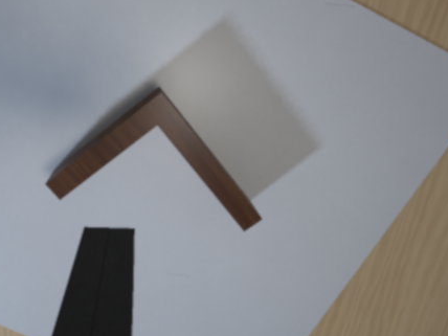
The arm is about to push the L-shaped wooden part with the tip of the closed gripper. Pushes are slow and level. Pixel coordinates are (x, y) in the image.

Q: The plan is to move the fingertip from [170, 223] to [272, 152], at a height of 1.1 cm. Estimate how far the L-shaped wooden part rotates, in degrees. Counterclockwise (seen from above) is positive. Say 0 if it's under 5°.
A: 38
